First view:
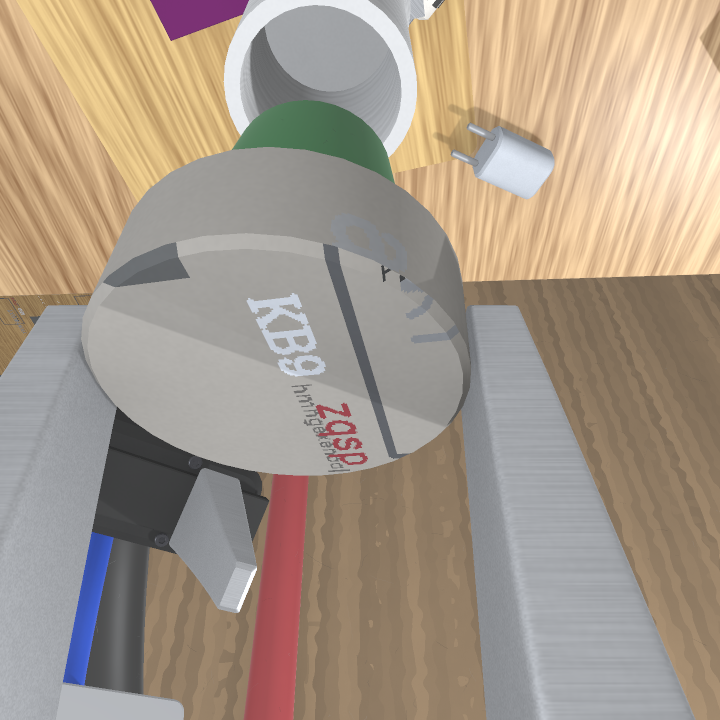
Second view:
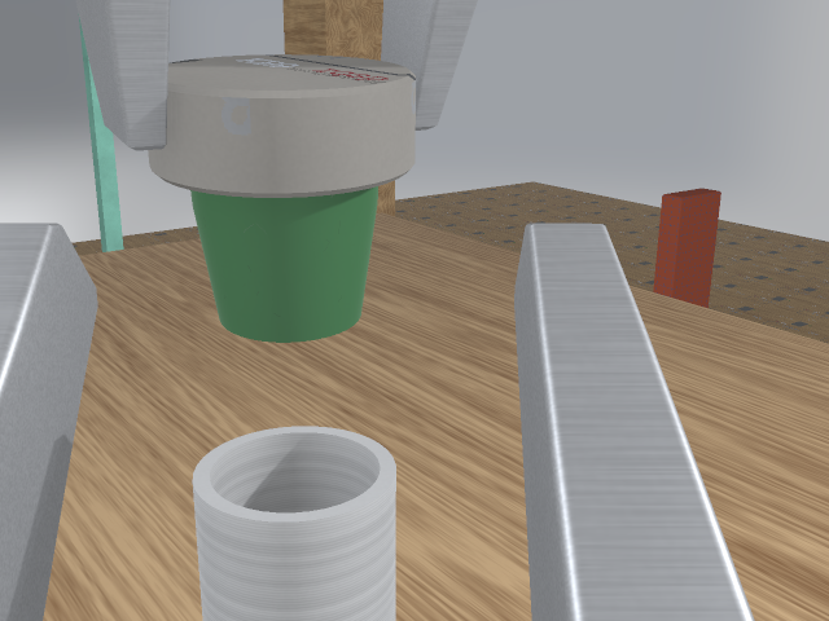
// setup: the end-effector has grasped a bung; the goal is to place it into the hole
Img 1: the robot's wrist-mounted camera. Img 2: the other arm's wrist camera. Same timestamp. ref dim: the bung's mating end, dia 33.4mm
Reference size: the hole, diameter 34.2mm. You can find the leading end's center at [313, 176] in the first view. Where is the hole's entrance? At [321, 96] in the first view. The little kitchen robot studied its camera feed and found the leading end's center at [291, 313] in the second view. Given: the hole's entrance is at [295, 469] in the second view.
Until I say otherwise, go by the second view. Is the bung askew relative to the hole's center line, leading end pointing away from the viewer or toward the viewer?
Away
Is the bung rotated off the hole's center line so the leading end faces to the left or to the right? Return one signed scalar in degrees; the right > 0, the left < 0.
0
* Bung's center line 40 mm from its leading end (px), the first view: [284, 355]
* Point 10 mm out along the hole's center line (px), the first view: [318, 117]
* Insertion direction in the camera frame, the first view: [0.00, -0.74, 0.68]
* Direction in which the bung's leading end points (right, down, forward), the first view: [0.04, -0.78, 0.63]
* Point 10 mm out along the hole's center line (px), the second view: [294, 424]
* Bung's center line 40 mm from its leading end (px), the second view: [282, 102]
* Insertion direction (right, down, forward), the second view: [-0.01, 0.95, 0.31]
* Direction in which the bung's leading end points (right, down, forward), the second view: [-0.01, 0.92, 0.38]
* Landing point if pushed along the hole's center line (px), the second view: [296, 468]
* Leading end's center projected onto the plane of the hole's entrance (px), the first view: [321, 95]
